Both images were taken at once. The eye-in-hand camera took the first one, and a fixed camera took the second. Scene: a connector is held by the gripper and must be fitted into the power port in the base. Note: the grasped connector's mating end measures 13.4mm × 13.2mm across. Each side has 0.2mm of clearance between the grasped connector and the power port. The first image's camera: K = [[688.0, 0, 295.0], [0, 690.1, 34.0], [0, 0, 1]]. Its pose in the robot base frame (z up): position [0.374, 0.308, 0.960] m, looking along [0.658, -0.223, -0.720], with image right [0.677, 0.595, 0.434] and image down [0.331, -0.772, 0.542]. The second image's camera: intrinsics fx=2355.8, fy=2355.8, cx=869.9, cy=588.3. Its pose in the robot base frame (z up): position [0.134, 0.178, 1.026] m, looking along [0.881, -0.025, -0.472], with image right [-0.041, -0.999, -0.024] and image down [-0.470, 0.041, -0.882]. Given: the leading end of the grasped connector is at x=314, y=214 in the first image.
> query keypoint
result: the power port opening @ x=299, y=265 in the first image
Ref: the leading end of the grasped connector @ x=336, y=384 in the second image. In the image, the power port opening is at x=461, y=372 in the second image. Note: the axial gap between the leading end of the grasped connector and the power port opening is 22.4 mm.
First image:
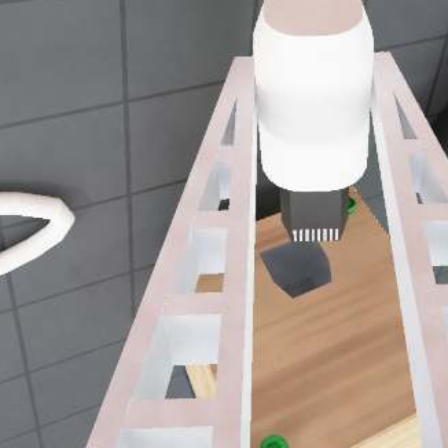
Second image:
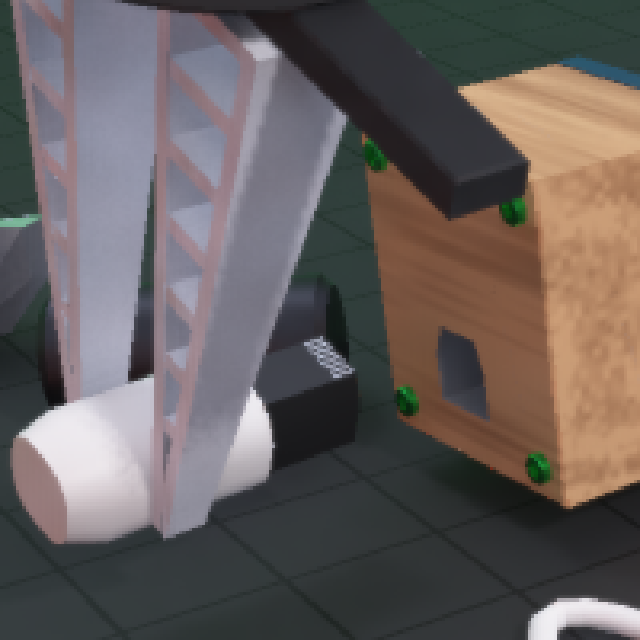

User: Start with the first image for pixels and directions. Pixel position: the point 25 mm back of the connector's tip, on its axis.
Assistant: x=313, y=125

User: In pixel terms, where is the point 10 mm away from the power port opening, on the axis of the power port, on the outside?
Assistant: x=300, y=237

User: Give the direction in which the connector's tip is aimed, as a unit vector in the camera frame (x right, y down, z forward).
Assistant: [0.02, 0.80, 0.60]

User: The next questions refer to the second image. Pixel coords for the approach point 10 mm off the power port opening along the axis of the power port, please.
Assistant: x=409, y=389

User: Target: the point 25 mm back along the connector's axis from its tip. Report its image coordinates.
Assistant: x=196, y=434

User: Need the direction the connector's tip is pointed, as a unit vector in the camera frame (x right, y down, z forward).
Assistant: [0.71, -0.36, 0.61]

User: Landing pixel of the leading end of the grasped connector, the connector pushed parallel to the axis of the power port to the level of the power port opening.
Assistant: x=455, y=345

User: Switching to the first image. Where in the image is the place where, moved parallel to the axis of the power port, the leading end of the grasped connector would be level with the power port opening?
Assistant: x=310, y=280

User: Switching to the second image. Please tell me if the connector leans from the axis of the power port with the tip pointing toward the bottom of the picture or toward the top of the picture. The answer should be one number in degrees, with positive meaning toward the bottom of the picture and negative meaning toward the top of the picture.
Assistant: -1.4

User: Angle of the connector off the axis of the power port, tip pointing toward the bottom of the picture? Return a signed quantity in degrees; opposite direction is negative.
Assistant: -1.4

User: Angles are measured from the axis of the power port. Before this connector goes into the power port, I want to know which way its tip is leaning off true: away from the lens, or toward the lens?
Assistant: Away from the lens

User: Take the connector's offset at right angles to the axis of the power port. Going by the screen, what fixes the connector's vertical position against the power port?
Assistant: Bring it lower

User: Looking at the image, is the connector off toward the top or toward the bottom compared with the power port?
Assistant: It's off toward the top of the image.

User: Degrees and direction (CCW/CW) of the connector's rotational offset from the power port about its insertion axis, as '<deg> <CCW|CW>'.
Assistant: 24.3 CW

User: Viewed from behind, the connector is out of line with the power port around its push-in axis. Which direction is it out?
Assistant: Clockwise

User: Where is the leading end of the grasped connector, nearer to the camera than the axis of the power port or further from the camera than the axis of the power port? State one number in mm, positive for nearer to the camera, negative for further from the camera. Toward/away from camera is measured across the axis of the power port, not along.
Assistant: 1

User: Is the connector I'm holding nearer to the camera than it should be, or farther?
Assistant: It's nearer than it should be.

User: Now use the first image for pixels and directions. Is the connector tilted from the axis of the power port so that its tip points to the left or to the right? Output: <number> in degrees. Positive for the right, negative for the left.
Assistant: 2.2
